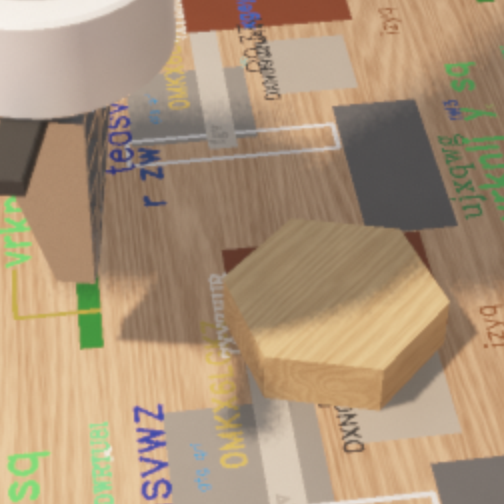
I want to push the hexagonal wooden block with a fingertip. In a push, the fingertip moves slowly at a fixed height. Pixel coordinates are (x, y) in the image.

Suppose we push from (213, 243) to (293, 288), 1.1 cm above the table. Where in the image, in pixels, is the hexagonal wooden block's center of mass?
(333, 311)

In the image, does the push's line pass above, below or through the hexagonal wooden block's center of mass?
Through it

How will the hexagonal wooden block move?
It slides along with almost no turn.
